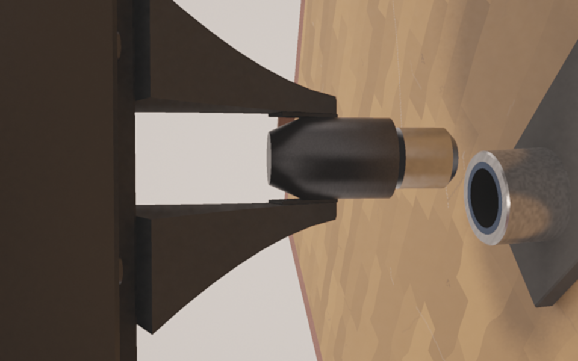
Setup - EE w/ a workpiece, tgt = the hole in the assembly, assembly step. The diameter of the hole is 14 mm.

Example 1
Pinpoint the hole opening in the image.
[483, 198]
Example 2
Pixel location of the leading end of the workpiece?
[450, 158]
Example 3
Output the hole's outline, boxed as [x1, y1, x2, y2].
[470, 168, 498, 228]
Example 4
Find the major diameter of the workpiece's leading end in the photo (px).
42
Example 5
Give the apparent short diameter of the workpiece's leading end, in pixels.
16
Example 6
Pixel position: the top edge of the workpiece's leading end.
[450, 136]
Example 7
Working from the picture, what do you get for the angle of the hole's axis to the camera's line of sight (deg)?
64
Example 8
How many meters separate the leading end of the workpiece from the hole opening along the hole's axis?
0.0108 m
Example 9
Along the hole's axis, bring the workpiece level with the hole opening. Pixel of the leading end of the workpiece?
[496, 155]
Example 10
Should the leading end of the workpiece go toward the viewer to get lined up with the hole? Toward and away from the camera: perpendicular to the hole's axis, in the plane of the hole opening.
No
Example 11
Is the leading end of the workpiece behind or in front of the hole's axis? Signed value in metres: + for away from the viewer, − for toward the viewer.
-0.0075
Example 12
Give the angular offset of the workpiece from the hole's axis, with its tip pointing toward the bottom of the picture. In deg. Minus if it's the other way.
3
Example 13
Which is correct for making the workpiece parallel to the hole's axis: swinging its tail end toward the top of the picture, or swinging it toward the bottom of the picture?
Down
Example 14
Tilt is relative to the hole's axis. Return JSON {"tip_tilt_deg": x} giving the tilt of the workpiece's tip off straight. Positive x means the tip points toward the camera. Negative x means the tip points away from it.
{"tip_tilt_deg": 3}
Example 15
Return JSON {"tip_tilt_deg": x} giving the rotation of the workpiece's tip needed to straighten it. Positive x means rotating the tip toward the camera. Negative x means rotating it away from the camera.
{"tip_tilt_deg": -3}
